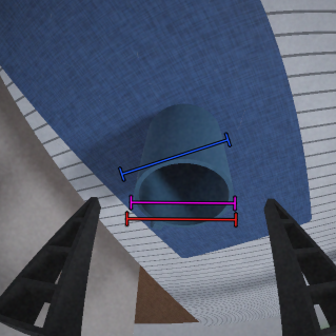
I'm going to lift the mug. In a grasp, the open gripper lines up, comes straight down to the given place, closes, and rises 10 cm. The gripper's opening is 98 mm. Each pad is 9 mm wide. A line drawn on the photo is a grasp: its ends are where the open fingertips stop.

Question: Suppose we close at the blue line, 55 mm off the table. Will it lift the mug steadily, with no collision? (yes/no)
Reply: yes
